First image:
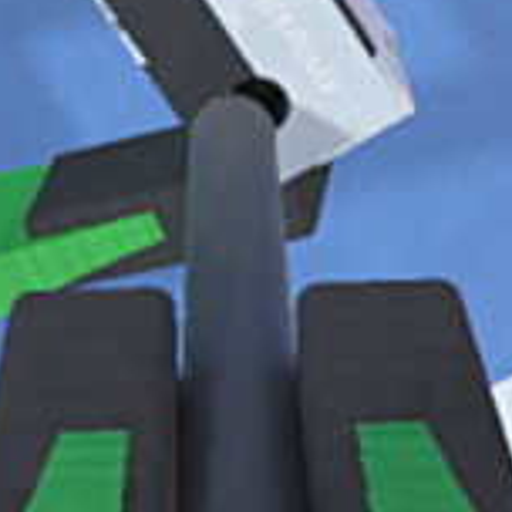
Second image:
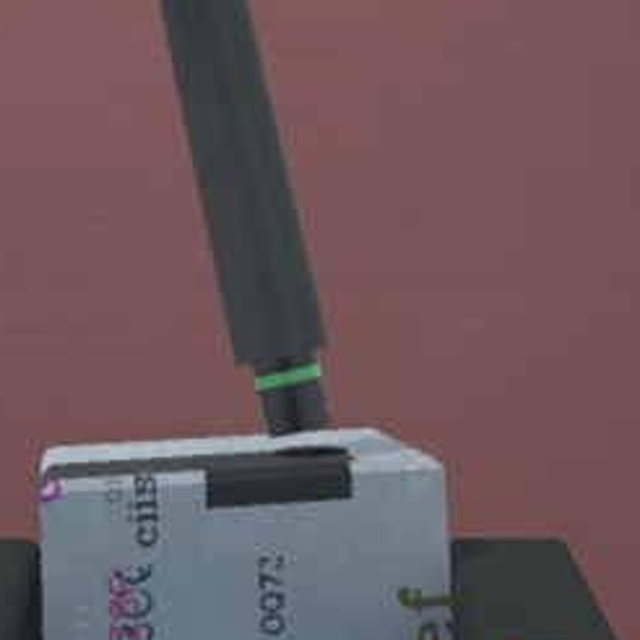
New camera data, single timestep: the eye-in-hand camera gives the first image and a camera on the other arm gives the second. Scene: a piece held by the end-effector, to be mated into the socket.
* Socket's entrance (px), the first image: (257, 106)
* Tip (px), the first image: (232, 118)
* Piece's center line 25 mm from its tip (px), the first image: (234, 218)
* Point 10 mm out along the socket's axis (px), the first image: (262, 160)
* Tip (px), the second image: (300, 431)
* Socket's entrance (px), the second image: (309, 451)
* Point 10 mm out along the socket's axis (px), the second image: (303, 323)
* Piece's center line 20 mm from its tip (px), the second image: (243, 180)
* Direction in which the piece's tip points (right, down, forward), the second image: [0.22, 0.96, -0.17]
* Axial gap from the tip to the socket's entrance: 2 mm
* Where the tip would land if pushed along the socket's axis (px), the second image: (301, 455)
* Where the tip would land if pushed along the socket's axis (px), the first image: (231, 108)

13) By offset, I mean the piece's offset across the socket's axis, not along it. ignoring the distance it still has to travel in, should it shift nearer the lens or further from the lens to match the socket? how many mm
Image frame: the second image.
further from the lens, 2 mm

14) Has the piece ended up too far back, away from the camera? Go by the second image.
No

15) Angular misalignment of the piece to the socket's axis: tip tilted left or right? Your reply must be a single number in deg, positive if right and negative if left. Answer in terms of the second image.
10

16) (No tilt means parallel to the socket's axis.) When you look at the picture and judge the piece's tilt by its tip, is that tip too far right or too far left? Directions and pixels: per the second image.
The tip is too far right.

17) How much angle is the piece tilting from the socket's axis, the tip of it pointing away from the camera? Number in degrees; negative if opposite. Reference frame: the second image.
-3

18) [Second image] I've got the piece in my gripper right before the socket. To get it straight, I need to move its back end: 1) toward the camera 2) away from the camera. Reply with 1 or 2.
1
